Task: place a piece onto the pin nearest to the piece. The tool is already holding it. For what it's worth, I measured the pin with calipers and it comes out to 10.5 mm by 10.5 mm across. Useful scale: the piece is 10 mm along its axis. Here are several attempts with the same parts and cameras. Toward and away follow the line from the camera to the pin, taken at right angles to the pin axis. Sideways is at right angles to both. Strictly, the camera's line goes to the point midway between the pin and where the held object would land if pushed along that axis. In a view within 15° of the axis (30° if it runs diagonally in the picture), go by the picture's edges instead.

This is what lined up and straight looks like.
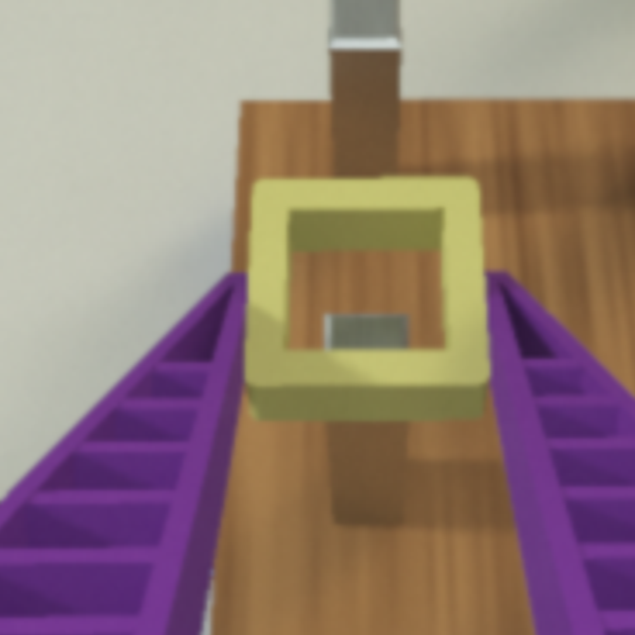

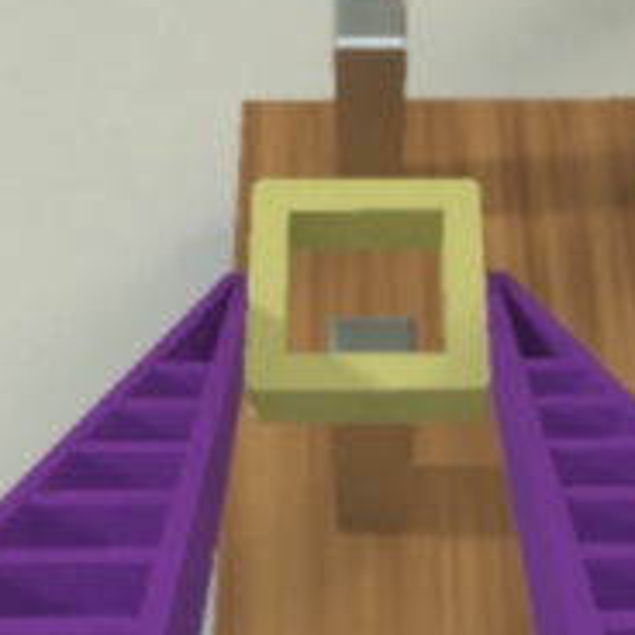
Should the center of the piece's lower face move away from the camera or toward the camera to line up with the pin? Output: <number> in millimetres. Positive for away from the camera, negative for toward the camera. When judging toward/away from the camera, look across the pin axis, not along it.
-2

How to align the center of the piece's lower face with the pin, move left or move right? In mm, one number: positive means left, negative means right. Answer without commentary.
-1

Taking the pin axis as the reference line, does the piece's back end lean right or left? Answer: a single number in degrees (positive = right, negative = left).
0

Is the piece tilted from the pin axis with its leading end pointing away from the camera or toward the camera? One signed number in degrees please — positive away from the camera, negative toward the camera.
2

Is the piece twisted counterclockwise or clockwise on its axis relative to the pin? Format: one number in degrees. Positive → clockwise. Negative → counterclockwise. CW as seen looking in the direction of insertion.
0

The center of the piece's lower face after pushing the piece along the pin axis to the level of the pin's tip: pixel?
[366, 336]

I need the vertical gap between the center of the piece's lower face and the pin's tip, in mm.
5 mm

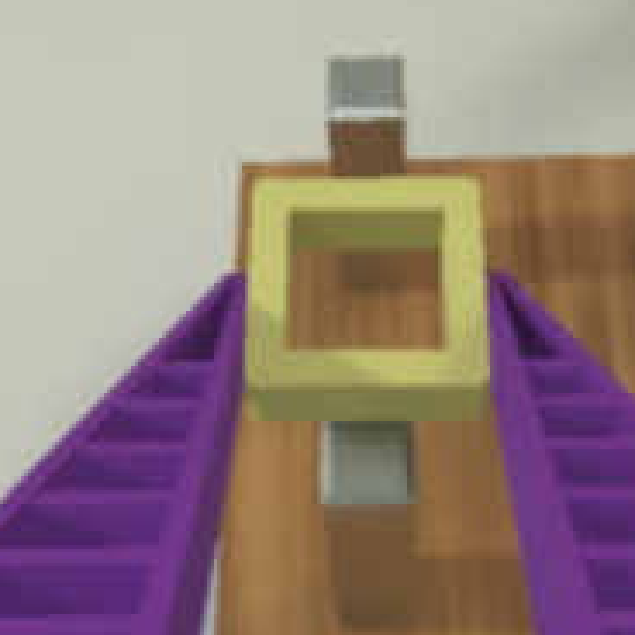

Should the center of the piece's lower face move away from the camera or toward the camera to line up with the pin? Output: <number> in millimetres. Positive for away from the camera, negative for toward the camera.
-17

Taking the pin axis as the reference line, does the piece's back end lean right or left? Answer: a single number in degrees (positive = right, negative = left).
1

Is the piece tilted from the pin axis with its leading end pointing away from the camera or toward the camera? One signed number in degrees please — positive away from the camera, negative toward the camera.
1

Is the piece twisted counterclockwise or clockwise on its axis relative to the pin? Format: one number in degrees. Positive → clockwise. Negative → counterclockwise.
0

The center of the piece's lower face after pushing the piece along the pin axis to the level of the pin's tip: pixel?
[367, 324]

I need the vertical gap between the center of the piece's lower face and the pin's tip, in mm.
2 mm

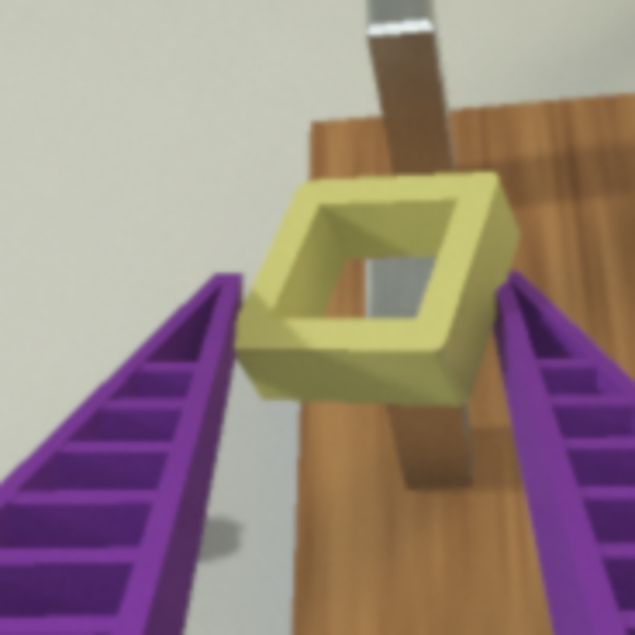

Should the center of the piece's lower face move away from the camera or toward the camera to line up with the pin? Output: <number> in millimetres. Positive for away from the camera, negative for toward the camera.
14

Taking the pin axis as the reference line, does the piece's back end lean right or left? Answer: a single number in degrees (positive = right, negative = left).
-10

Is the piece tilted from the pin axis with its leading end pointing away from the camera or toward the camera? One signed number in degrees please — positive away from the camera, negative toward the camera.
-11

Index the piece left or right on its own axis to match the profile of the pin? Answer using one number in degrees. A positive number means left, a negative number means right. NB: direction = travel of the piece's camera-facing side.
-16

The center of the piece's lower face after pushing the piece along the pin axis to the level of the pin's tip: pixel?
[405, 375]

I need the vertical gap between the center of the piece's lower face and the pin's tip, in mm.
14 mm

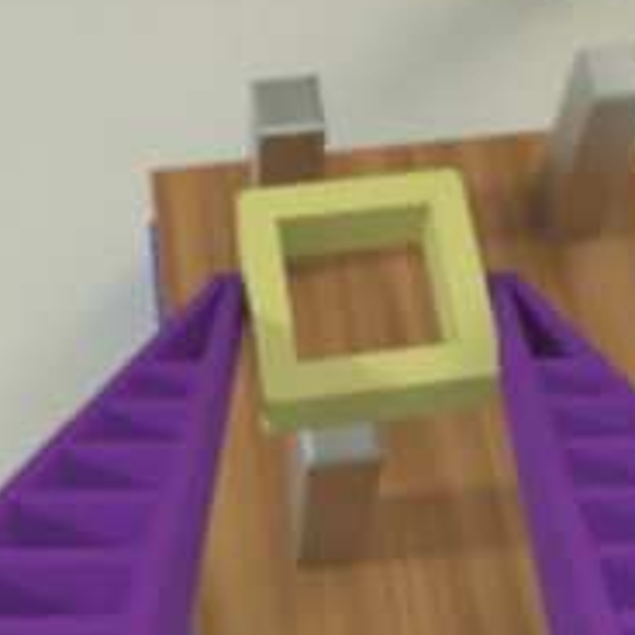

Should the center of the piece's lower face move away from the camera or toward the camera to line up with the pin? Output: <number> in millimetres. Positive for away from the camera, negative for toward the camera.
-2

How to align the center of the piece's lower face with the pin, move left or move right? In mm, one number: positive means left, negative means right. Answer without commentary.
1

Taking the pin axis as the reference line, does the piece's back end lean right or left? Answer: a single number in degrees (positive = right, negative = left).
0

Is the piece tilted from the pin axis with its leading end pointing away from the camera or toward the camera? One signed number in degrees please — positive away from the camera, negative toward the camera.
0

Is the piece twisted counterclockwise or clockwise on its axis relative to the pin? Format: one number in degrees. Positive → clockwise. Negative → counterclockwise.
0

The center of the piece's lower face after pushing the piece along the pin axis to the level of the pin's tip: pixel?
[347, 412]

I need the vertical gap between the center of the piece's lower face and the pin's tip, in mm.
29 mm

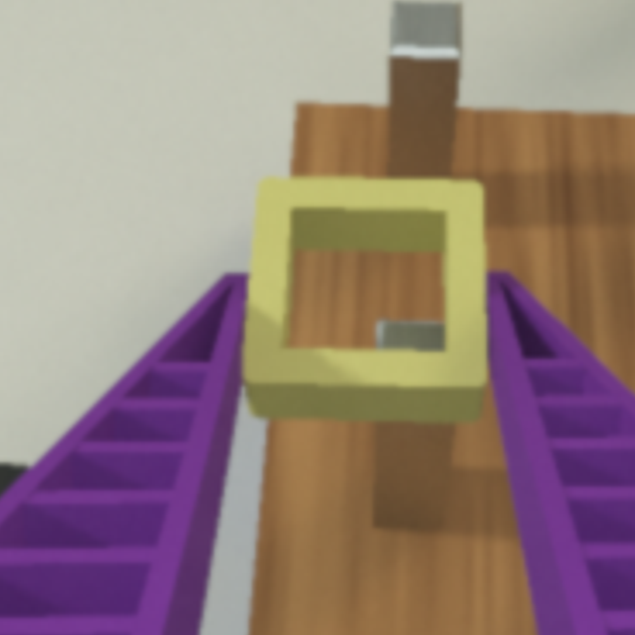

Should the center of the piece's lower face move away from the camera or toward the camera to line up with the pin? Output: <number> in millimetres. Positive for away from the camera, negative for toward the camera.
0

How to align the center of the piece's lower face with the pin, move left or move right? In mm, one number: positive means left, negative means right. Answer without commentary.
-6

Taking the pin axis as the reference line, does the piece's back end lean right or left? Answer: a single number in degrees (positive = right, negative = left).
0

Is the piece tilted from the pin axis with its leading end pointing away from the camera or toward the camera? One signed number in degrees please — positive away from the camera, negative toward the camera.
0

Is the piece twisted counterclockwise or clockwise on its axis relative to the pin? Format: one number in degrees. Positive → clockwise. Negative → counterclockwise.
-1

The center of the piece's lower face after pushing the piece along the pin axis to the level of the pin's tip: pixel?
[367, 355]

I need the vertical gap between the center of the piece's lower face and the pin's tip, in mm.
10 mm

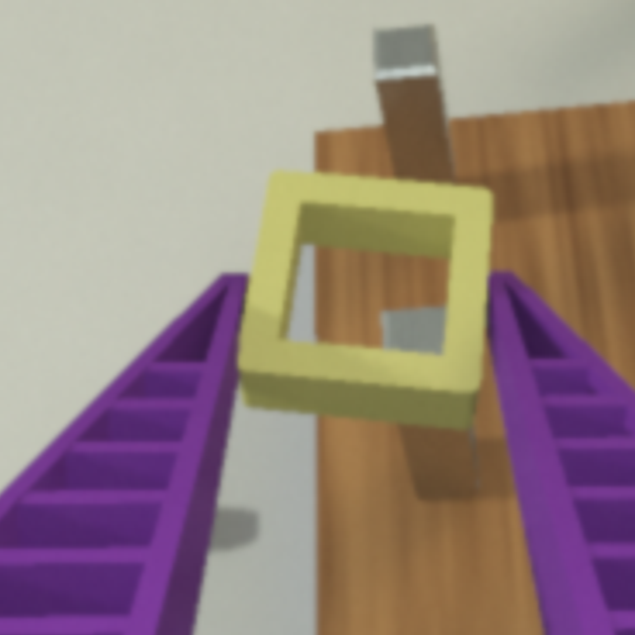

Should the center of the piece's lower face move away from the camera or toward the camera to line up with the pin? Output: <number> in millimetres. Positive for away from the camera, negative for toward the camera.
13

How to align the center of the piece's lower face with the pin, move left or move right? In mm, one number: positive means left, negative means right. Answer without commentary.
-6

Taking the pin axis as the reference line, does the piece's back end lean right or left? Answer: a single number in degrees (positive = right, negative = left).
8

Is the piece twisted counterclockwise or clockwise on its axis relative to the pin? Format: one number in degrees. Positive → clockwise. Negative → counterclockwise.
7

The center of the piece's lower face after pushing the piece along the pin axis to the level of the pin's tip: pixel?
[398, 428]

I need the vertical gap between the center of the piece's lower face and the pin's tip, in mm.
32 mm

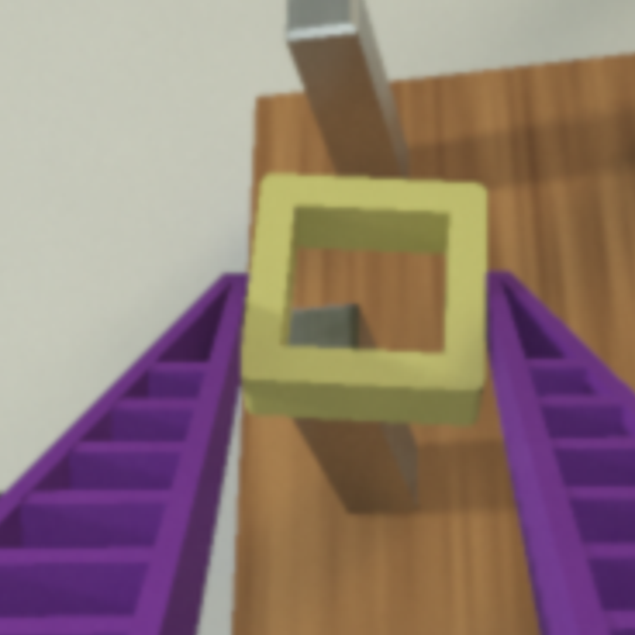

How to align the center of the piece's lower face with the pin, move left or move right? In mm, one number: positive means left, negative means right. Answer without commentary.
7

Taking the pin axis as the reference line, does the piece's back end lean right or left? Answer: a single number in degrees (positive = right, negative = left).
10

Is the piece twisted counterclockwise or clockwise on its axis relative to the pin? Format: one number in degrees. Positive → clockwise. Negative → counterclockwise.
4

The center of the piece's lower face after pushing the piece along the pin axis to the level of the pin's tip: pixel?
[375, 335]

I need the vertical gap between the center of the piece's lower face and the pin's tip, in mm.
5 mm
